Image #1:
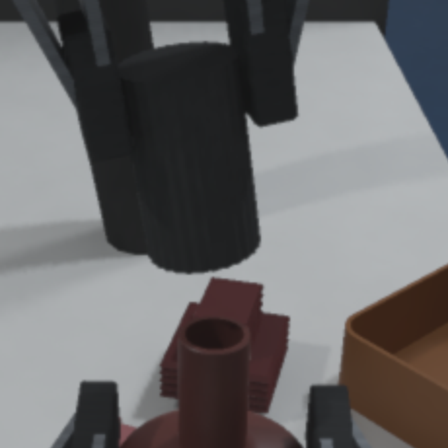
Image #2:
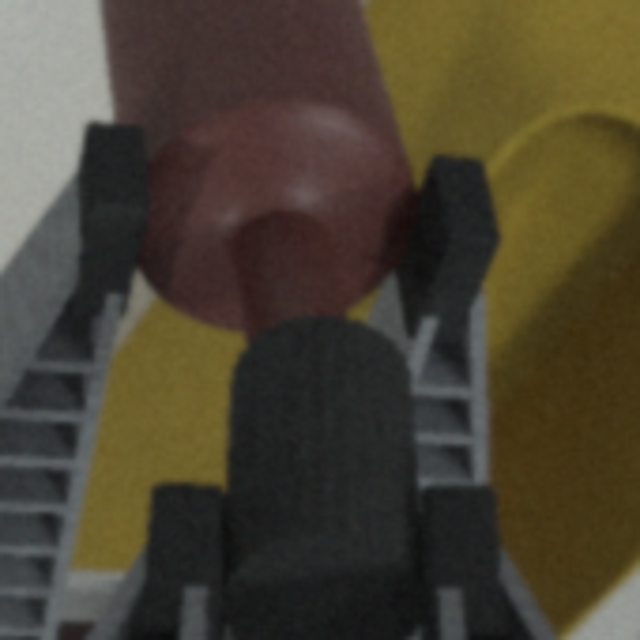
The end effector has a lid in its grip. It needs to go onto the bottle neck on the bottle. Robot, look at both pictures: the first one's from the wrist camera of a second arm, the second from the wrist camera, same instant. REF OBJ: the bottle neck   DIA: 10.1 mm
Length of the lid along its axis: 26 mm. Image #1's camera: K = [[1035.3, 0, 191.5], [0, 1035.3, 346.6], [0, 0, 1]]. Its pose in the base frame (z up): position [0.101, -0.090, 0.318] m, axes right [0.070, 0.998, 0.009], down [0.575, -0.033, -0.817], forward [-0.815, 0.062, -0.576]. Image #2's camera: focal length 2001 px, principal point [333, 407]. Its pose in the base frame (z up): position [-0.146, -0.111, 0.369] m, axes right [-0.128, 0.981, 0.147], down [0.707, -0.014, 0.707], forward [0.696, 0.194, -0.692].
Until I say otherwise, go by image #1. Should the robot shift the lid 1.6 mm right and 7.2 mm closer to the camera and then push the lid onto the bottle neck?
Not yet. Swing the lid's rear end 8.2 deg right, pivoting on its leading end. Then make that move, and push it straight on.
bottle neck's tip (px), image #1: [214, 333]
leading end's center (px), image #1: [204, 246]
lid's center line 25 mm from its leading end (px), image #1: [178, 72]
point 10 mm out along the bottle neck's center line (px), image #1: [215, 270]
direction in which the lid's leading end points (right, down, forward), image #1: [0.14, 0.84, 0.53]
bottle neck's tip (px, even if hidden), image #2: [306, 372]
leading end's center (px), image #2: [321, 385]
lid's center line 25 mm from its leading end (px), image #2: [323, 592]
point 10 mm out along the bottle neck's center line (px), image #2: [321, 446]
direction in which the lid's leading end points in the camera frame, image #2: [-0.01, -0.66, 0.76]
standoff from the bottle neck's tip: 9.9 mm
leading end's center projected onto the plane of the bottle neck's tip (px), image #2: [305, 313]
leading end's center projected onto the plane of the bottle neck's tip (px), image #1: [203, 307]
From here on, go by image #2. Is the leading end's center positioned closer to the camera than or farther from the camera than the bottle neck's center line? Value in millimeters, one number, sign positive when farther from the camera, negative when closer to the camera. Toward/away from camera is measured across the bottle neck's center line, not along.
-7.3
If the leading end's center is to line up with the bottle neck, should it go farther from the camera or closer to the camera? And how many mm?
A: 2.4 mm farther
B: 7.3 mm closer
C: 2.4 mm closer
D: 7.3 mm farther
D
